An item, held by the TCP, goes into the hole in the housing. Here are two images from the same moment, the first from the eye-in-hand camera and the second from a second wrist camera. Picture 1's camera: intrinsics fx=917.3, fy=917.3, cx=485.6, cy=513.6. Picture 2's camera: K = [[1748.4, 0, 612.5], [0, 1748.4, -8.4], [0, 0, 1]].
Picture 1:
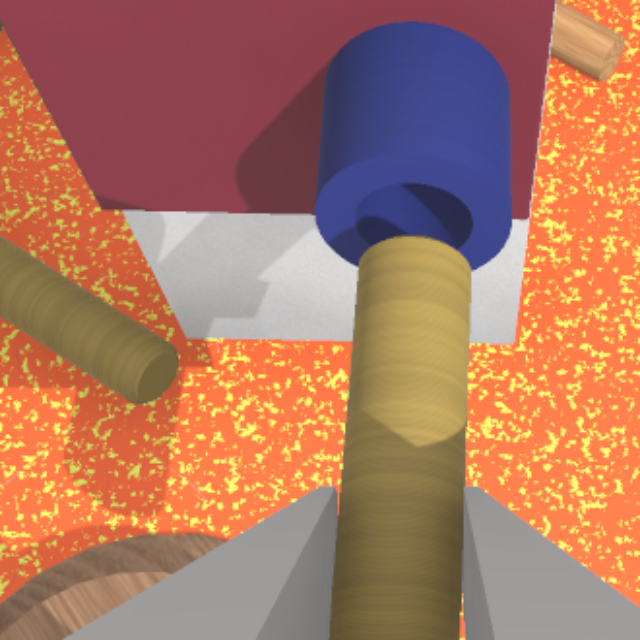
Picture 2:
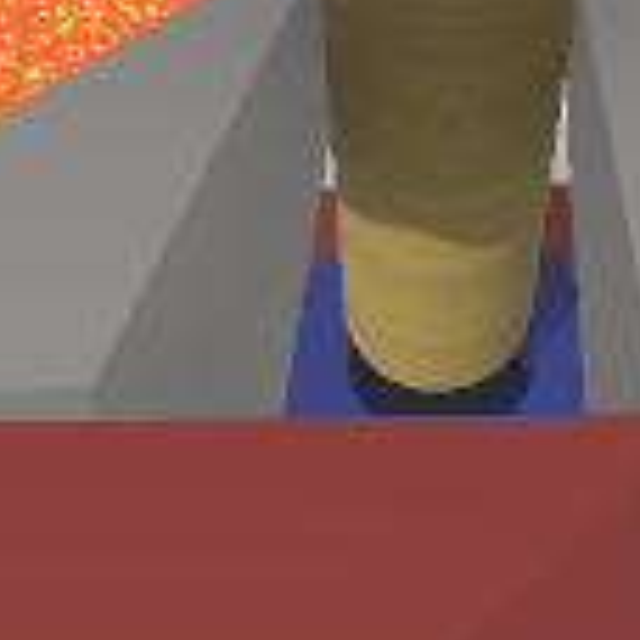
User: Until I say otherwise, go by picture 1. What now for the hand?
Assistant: Shift the item 0.5 mm to the left and 2.3 mm toward the viewer. Then guide it straight in.
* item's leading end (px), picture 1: (415, 262)
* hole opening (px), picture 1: (414, 223)
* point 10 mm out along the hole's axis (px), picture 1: (412, 271)
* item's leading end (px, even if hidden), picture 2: (438, 307)
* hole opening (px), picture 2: (442, 350)
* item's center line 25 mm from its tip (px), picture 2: (442, 205)
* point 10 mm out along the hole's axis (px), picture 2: (442, 315)
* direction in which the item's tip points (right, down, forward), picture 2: [-0.10, 0.54, 0.84]
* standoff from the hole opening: 6.5 mm
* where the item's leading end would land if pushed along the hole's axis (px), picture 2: (438, 331)
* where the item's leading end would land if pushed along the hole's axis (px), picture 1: (416, 231)
